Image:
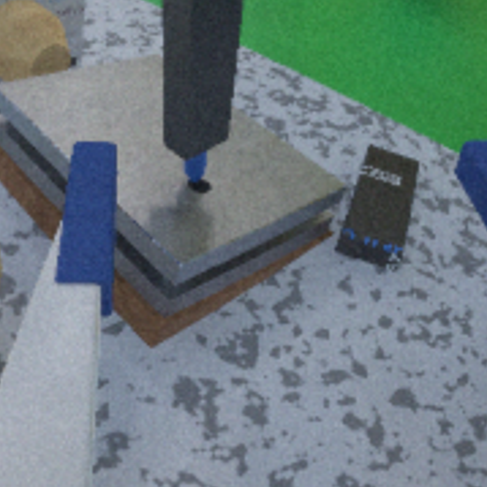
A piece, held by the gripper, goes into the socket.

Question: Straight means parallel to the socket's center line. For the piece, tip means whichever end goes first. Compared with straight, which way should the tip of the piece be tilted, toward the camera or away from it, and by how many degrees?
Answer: Toward the camera, 6°
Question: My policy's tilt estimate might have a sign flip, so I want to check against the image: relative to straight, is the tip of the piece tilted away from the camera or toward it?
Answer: The tip is tilted away from the camera.
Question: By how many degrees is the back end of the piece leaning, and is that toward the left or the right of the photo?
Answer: 9°, toward the left.
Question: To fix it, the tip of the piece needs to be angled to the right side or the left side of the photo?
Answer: It needs to be angled to the left side.
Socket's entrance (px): (199, 185)
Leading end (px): (194, 177)
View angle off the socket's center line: 56°
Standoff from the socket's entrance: 1 mm
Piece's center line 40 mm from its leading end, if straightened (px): (233, 31)
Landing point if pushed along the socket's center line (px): (193, 181)
